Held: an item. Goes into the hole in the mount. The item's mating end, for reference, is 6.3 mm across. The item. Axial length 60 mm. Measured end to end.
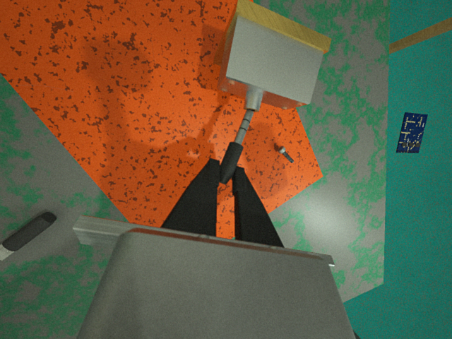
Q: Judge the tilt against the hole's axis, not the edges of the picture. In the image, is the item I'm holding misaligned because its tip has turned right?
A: Yes
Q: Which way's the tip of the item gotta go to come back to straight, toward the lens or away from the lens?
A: Toward
